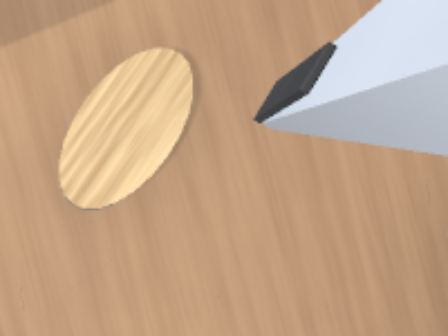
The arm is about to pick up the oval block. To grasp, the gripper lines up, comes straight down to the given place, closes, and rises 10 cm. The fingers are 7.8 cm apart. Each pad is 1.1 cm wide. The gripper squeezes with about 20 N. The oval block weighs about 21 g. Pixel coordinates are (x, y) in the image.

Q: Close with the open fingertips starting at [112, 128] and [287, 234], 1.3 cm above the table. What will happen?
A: A finger hits the oval block on the way in.
